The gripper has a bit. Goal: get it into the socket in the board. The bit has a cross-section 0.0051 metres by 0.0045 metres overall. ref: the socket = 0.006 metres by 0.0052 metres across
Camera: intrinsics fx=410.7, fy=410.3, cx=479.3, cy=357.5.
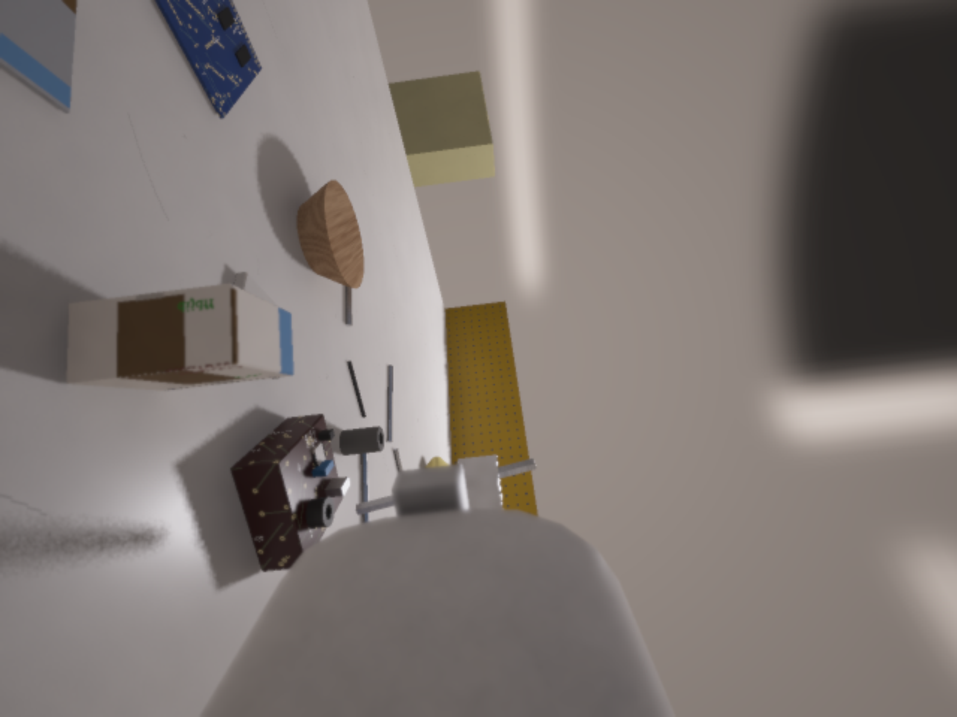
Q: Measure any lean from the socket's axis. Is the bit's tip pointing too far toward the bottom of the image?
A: Yes

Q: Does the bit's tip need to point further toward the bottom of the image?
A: No

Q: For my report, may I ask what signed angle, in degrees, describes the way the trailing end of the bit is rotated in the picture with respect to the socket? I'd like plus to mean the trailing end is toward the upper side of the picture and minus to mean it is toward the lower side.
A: +8°

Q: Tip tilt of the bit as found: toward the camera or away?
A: As found, the tip is tilted 5° away from the camera.

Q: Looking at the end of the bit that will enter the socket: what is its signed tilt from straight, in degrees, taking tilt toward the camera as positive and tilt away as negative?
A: -5°

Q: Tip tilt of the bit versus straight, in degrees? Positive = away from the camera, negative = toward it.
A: +5°
